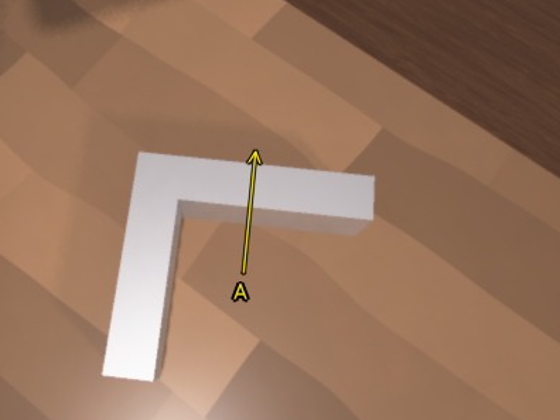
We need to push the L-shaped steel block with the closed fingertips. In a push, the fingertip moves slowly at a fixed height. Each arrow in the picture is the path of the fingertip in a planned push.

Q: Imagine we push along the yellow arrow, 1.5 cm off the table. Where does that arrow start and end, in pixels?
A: From (243, 272) to (255, 151)

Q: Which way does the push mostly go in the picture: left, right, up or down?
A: up

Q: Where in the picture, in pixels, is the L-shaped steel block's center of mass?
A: (207, 233)

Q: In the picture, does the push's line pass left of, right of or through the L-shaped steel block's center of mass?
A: Right of it

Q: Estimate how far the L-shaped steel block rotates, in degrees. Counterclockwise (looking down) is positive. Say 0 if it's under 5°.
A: 26
